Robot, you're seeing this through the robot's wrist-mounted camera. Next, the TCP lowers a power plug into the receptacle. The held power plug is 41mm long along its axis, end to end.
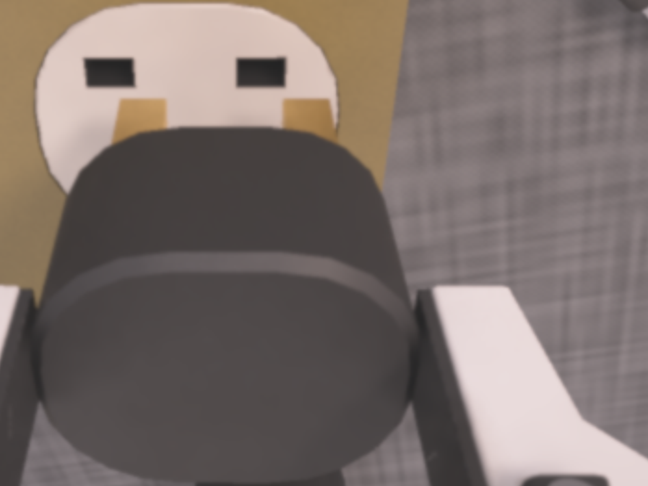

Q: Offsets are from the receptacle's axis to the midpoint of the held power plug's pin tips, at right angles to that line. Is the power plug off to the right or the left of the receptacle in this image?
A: The right

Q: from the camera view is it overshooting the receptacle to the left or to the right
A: to the right
